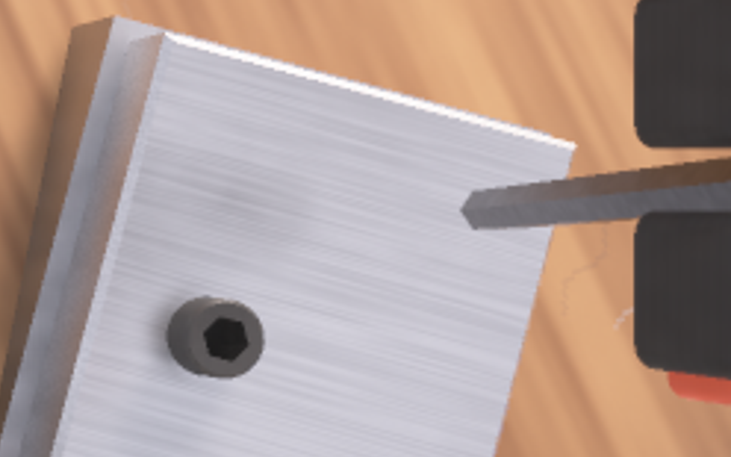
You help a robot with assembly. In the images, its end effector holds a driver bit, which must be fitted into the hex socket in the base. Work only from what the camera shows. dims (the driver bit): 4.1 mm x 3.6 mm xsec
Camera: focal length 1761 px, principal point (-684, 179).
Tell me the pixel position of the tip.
(484, 210)

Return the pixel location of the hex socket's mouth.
(226, 338)

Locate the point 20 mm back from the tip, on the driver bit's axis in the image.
(572, 201)

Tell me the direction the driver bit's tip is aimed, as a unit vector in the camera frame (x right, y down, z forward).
[0.27, 0.05, 0.96]

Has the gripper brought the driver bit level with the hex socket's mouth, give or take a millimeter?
no

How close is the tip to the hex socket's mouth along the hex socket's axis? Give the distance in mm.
15 mm

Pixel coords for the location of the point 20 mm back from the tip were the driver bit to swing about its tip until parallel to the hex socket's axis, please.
(640, 207)

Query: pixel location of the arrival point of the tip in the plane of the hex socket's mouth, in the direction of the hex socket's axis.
(392, 212)

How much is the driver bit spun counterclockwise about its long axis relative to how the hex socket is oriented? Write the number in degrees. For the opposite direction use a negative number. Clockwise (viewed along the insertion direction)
15

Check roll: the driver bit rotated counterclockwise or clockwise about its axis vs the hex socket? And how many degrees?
15° counterclockwise

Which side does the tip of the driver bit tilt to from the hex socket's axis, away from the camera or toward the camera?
away

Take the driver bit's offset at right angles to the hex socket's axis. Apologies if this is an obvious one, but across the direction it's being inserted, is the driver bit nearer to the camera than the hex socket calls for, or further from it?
further

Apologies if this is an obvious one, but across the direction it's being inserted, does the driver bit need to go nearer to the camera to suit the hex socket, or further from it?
nearer
